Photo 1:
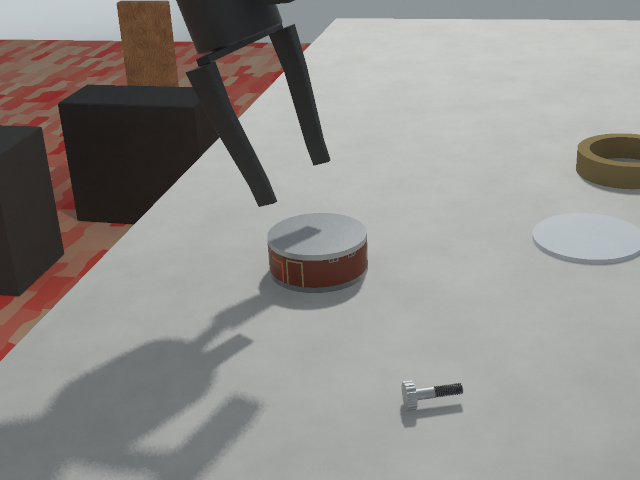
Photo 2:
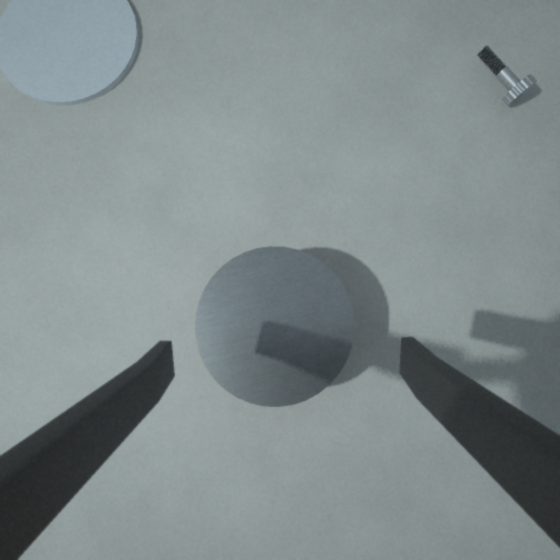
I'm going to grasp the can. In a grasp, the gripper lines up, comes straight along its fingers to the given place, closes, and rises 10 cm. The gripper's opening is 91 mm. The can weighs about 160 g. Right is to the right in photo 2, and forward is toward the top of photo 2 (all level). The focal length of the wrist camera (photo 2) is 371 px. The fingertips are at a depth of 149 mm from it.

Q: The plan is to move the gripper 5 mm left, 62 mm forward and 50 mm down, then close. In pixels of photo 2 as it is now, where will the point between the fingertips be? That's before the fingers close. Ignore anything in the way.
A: [276, 237]

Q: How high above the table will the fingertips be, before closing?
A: 32 mm

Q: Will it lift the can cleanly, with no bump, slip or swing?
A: No
